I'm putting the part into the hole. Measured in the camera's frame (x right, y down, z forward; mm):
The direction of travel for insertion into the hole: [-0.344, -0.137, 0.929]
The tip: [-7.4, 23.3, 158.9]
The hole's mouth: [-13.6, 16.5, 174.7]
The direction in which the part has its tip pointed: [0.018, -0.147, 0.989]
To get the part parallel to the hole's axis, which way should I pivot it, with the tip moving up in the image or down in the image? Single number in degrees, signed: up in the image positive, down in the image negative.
0
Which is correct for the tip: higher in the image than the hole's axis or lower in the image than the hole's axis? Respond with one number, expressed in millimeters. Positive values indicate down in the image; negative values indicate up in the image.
4.4
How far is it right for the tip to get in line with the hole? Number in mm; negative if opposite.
-0.2
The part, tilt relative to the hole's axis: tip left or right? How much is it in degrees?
Right, 21 degrees
